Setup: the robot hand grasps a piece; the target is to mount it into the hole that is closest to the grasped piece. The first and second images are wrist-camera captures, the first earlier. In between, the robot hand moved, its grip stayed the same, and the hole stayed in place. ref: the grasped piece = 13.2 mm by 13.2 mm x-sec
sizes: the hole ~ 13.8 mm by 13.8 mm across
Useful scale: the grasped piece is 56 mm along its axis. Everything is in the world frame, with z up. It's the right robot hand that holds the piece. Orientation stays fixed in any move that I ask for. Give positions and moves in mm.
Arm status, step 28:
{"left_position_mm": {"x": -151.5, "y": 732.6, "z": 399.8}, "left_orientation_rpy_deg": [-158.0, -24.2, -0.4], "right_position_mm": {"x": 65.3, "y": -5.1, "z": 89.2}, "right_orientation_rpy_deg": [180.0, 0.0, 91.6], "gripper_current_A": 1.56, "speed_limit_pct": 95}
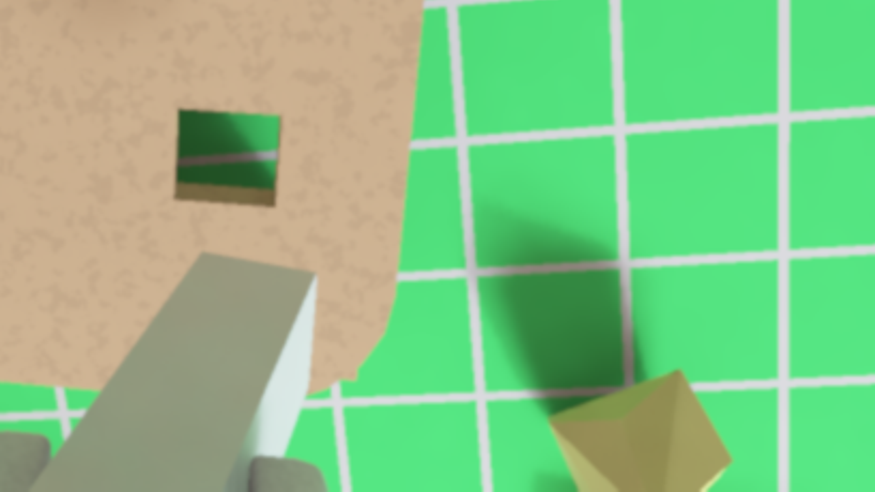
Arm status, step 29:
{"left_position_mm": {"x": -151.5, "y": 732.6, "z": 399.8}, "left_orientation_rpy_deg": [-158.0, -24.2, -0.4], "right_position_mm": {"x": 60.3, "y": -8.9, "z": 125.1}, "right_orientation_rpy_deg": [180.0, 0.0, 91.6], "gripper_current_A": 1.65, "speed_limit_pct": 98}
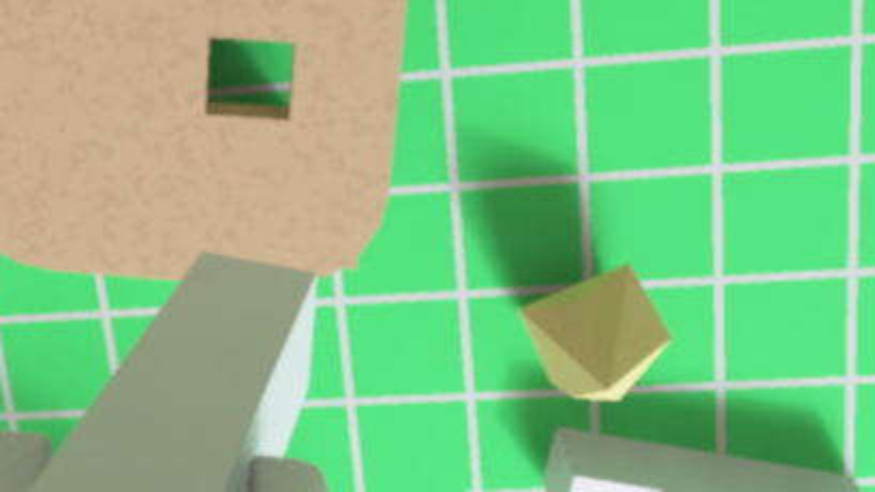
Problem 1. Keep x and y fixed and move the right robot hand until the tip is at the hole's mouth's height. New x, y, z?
{"x": 60.3, "y": -8.9, "z": 62.1}

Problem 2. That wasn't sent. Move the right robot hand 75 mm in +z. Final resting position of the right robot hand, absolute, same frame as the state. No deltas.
{"x": 60.3, "y": -8.9, "z": 200.1}
